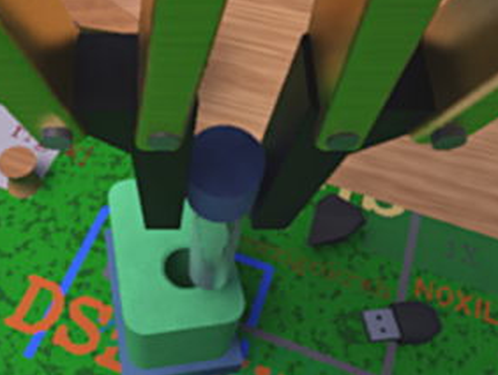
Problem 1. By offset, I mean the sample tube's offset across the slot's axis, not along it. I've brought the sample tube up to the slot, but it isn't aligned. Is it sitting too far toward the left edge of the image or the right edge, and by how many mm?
The right edge, 7.7 mm
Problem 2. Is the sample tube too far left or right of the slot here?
right
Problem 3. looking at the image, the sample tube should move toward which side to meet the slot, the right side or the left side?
the left side
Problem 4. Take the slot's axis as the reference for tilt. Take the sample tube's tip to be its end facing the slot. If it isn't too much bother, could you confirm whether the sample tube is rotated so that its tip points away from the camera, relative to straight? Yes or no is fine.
Yes
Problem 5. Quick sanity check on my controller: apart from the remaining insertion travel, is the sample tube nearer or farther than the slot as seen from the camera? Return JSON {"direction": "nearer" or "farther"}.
{"direction": "nearer"}
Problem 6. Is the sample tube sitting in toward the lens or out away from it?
in
